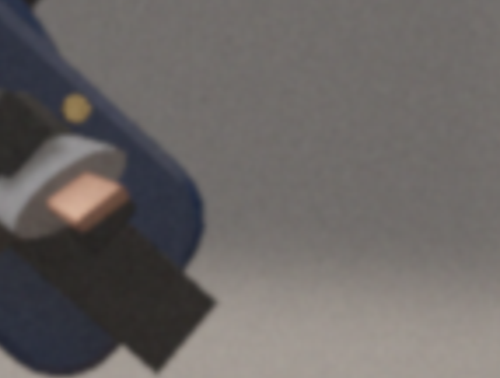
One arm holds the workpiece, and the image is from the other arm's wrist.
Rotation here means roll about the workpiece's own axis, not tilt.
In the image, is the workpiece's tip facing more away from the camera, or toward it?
toward

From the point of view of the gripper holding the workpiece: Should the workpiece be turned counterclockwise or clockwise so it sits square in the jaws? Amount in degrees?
clockwise, 12.8°
